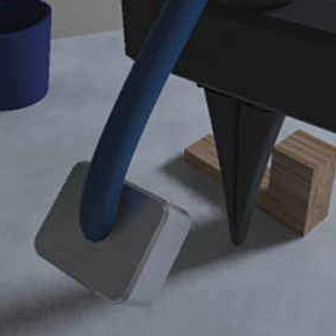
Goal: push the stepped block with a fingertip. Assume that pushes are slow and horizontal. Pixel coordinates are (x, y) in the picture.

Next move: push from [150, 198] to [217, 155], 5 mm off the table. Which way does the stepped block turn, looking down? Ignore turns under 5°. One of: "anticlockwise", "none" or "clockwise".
clockwise
